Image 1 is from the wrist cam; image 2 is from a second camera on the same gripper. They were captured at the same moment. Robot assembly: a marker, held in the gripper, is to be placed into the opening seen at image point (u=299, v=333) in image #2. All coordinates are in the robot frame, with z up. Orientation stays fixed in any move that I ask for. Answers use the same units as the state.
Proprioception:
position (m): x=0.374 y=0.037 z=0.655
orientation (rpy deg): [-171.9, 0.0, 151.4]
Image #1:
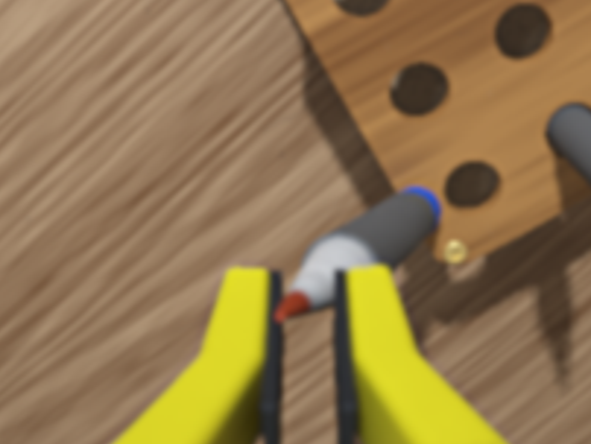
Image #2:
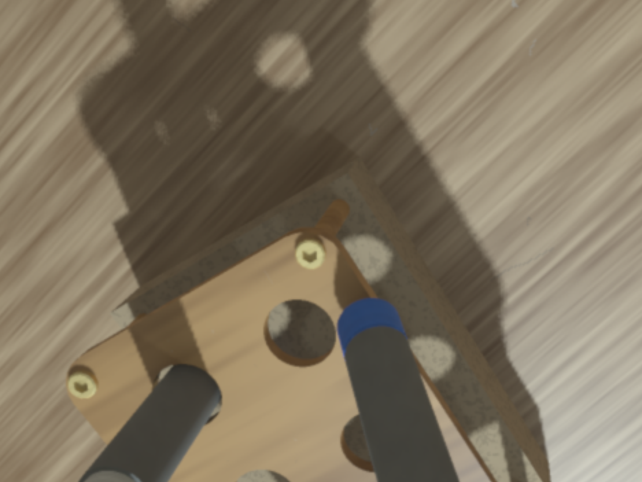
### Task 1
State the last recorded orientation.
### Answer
[-171.9, 0.0, 151.4]
